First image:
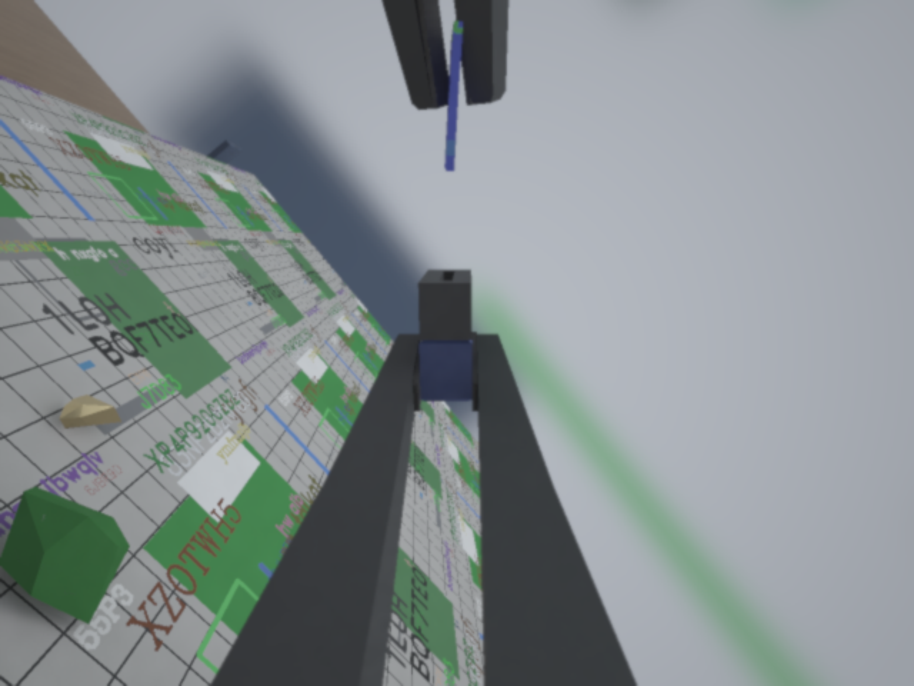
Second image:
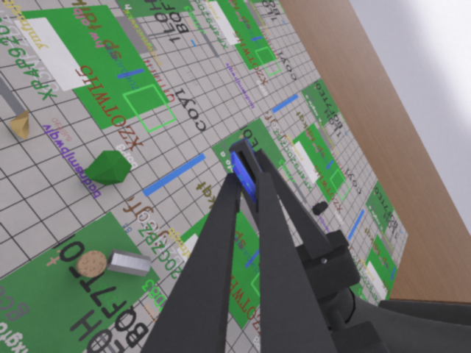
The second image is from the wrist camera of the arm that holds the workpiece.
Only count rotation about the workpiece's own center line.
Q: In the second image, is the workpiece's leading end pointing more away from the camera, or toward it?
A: away
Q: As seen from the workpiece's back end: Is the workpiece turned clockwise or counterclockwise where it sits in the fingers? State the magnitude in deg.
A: counterclockwise, 29.0°
